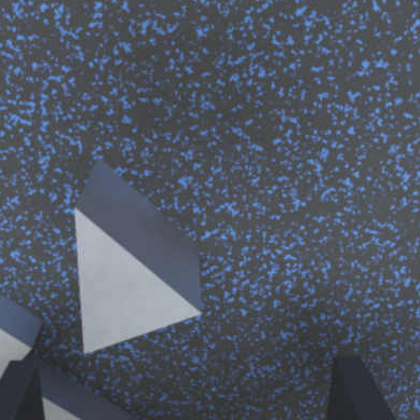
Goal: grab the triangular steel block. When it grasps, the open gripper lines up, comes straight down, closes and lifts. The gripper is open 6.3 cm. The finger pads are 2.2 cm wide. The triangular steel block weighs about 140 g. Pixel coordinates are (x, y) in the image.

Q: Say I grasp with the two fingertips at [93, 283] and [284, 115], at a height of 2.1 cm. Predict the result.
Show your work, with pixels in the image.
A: Way in: a finger hits the triangular steel block at [98, 347].
Answer: A finger hits the triangular steel block on the way in.
